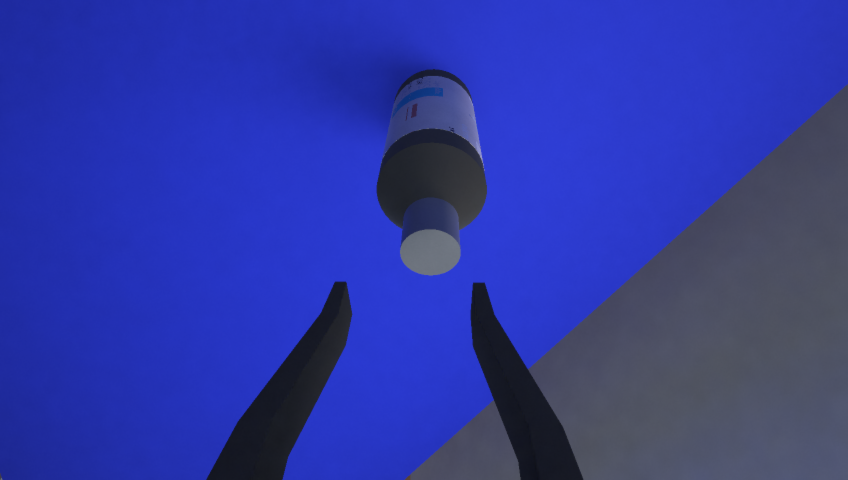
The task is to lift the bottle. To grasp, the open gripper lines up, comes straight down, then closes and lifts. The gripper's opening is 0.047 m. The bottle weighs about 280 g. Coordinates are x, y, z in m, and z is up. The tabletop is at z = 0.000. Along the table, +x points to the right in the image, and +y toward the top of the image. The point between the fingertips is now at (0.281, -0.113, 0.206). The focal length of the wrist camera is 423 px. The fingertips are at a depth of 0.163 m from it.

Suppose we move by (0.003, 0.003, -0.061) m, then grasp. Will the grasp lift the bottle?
Yes.

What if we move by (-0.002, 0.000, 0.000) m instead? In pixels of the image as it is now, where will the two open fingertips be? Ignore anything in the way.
(343, 298) and (465, 299)

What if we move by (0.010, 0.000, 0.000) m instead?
(374, 299) and (497, 300)

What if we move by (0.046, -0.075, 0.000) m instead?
(459, 405) and (554, 406)

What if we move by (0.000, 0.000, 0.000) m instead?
(349, 298) and (471, 299)

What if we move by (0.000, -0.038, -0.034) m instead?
(368, 301) and (461, 302)

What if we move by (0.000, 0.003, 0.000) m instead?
(348, 292) and (472, 293)

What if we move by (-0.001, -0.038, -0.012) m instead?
(360, 336) and (461, 337)

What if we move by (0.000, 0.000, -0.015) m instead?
(355, 271) and (469, 272)
